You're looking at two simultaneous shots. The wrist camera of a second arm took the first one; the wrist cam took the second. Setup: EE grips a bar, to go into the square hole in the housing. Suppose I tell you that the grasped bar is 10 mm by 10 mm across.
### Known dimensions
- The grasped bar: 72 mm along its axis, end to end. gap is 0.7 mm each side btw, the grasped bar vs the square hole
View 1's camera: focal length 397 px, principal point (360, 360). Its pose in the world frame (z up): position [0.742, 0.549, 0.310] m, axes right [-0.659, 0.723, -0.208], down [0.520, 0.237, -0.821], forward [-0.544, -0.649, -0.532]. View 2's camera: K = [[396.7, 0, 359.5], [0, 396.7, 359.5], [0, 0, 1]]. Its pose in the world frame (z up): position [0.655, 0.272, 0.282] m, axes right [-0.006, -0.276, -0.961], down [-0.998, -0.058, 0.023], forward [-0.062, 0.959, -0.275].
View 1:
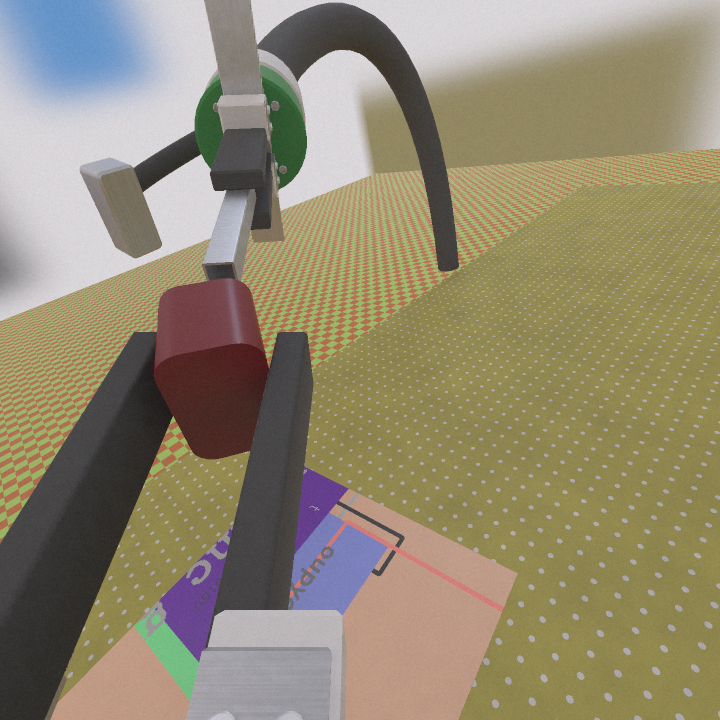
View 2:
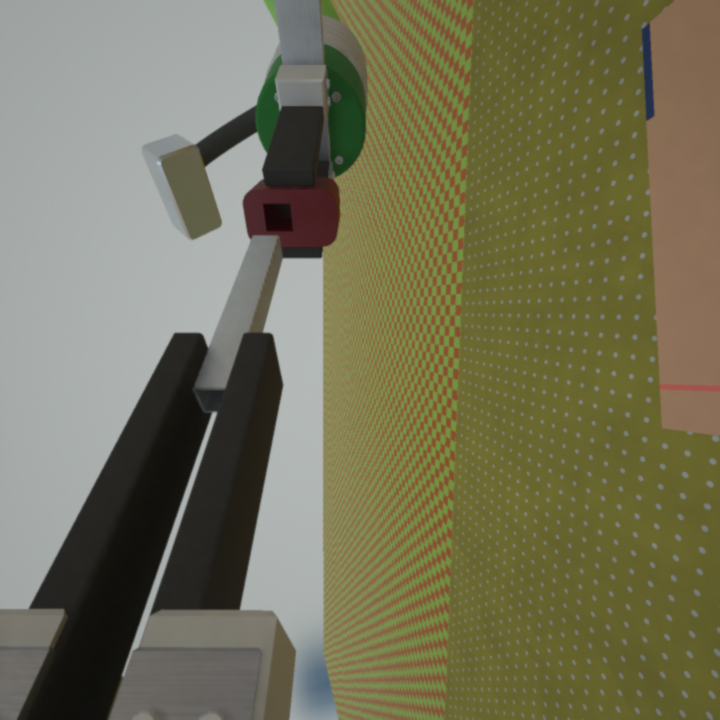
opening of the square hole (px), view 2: (278, 217)
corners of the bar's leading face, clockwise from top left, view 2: (251, 235), (279, 235), (283, 259), (257, 259)
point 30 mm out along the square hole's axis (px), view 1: (207, 270)
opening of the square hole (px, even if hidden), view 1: (212, 325)
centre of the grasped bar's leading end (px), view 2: (267, 247)
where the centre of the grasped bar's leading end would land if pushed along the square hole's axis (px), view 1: (227, 323)
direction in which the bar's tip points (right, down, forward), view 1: [0.11, 0.70, -0.71]
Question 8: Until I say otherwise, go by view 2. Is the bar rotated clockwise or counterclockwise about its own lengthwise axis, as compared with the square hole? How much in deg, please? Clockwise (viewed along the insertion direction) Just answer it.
0°
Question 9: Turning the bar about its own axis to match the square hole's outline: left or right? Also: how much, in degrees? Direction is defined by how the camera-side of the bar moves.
0°
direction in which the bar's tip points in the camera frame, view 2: [0.01, -0.72, 0.69]
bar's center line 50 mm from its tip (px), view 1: (238, 210)
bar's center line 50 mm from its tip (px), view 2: (237, 339)
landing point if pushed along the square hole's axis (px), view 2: (279, 227)
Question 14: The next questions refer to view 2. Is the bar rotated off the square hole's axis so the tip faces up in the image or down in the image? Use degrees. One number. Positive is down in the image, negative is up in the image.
-12
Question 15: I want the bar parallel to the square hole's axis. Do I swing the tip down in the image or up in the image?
down
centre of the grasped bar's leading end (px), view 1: (221, 276)
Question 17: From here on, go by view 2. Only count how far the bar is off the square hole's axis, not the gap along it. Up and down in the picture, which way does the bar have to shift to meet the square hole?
Up
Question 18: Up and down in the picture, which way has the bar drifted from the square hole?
Down
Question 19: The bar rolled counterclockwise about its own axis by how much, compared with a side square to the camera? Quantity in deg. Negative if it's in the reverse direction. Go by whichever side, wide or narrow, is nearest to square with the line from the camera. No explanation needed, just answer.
+25
